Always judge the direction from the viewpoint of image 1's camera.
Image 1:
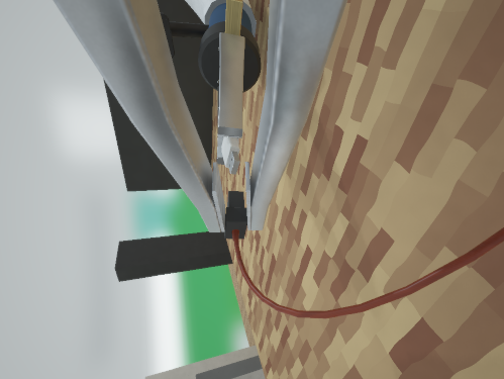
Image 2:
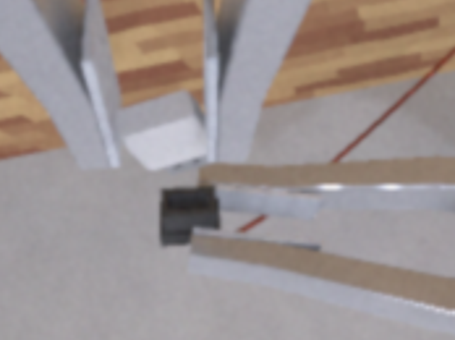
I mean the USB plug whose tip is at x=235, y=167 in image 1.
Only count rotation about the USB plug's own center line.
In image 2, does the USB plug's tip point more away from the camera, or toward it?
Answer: Away

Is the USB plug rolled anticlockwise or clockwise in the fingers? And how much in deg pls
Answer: 12° clockwise
